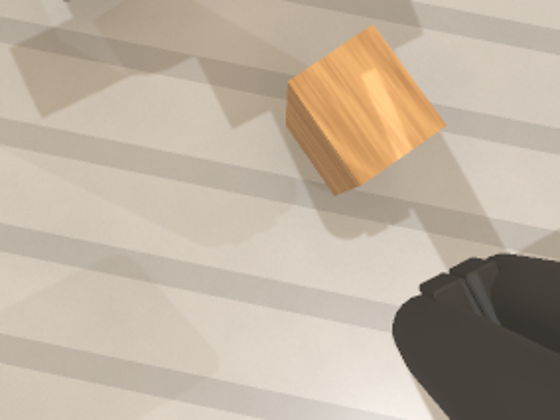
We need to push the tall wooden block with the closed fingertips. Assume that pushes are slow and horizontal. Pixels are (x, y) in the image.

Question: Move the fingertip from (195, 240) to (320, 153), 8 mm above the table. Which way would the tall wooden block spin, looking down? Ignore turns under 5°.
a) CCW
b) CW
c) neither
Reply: c
